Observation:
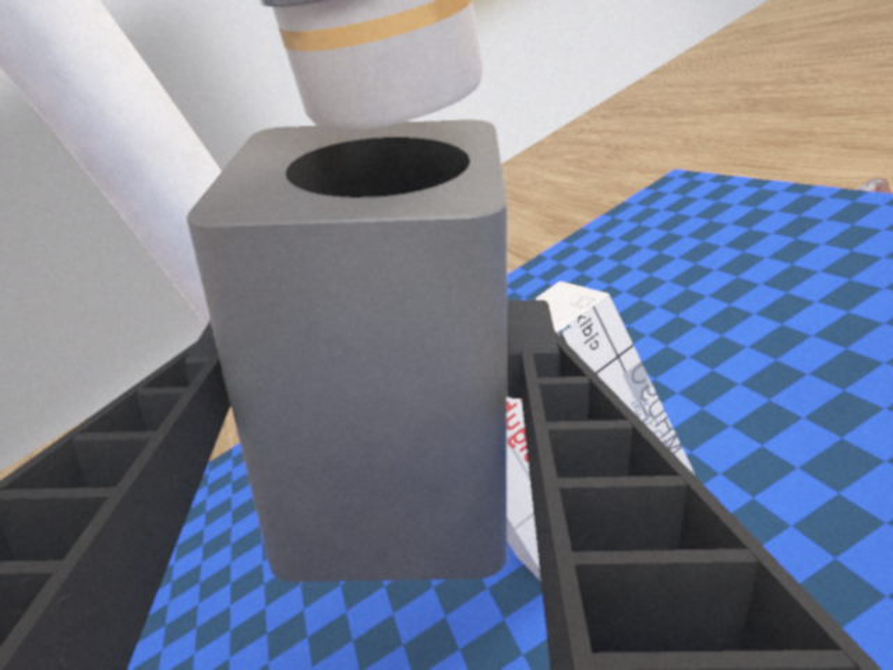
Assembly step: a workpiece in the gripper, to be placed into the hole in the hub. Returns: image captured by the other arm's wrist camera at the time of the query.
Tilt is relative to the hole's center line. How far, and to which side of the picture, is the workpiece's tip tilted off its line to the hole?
9° to the right

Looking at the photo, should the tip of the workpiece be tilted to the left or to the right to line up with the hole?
To the left.

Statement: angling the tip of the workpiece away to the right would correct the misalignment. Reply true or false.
false

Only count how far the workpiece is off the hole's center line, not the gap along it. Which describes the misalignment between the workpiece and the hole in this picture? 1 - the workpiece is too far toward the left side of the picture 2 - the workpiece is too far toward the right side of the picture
2

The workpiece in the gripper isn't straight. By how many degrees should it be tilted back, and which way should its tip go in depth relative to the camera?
2°, tip toward the camera

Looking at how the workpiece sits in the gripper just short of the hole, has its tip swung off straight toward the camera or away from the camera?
Its tip has swung 2° away from the camera.

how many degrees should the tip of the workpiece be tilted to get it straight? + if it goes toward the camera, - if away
+2°

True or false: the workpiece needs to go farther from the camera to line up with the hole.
True

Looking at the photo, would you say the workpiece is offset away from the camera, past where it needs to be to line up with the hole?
No

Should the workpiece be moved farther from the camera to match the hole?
Yes
